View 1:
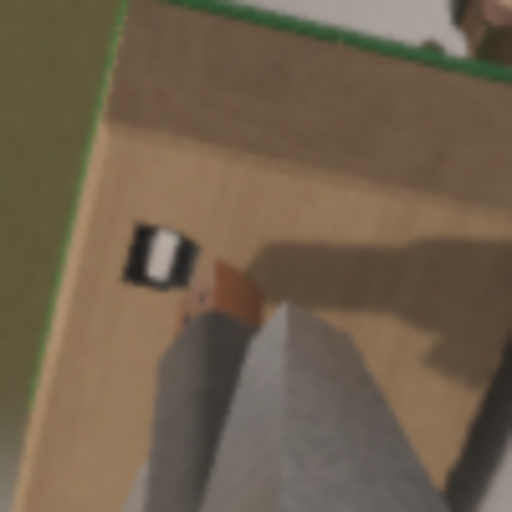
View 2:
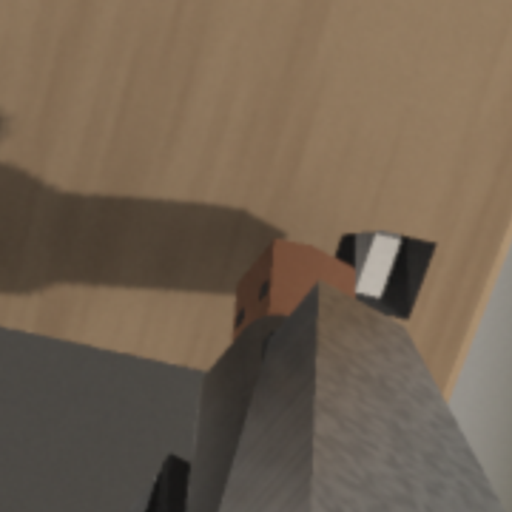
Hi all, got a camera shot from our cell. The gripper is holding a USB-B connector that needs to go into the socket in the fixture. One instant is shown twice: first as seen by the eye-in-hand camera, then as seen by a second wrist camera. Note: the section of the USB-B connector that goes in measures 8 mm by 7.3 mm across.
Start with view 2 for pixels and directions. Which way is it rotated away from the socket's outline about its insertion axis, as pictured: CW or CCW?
CW
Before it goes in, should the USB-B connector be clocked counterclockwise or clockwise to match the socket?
counterclockwise
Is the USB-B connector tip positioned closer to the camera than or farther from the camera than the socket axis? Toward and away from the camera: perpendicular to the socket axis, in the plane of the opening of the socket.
Closer
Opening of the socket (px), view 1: (162, 259)
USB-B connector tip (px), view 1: (223, 294)
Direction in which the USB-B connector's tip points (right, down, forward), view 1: [-0.03, -0.40, 0.92]
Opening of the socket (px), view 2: (377, 272)
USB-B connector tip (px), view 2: (292, 279)
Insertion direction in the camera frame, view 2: [0.01, -0.46, 0.89]
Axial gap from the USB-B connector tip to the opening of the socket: 0.38 cm
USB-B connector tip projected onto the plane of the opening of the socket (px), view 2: (294, 250)
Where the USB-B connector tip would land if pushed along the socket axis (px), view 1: (224, 275)
